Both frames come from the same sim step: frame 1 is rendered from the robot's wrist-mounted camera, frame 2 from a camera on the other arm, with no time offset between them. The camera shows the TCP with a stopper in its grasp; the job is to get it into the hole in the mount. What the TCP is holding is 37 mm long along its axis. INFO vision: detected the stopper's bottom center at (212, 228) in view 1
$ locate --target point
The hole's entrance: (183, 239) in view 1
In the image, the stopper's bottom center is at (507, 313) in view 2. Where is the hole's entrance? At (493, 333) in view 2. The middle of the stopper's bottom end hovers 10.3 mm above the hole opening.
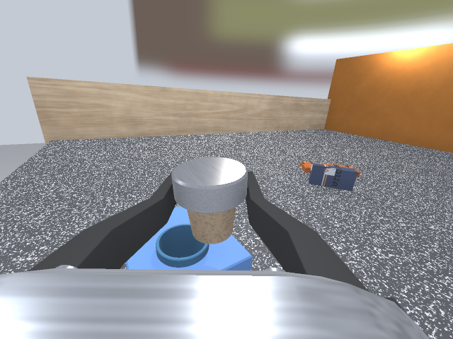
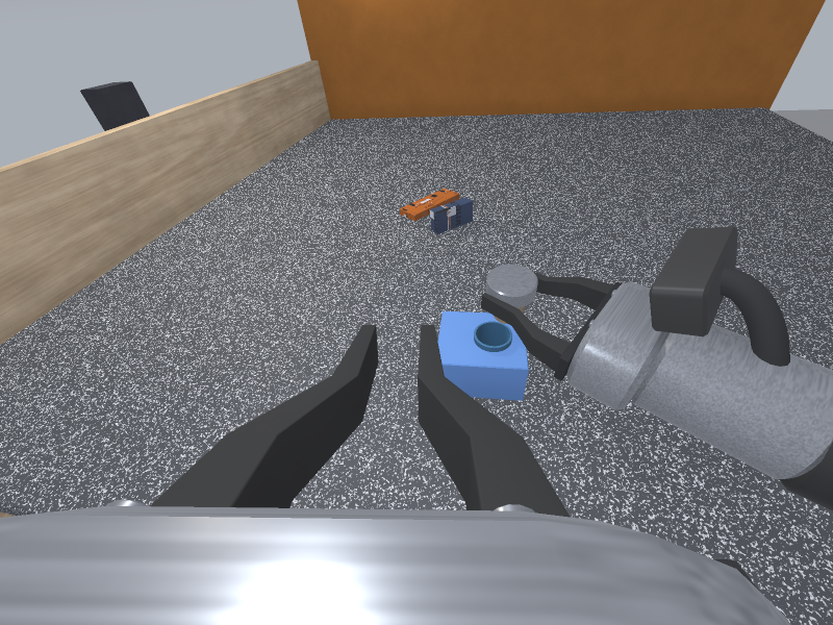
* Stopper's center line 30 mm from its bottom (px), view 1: (210, 182)
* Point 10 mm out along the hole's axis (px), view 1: (182, 225)
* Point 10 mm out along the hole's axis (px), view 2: (493, 324)
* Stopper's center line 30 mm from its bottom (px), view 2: (511, 286)
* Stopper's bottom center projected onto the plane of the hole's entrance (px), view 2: (506, 323)
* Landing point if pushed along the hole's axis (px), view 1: (212, 243)
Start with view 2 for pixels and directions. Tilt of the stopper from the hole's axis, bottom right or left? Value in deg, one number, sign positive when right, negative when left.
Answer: -0.7
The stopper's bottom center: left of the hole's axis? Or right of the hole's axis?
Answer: Right
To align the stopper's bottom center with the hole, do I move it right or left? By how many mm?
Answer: Left, 9.9 mm
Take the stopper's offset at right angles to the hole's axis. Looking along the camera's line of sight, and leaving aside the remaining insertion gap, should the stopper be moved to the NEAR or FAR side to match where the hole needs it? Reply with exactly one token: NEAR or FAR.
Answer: NEAR
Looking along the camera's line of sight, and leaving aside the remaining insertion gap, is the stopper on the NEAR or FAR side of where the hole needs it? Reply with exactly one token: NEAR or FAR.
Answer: FAR
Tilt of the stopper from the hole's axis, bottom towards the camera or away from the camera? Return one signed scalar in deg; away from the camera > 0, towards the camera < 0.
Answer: 4.3
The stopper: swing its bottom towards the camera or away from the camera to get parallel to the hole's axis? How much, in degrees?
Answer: Towards, 4.3°
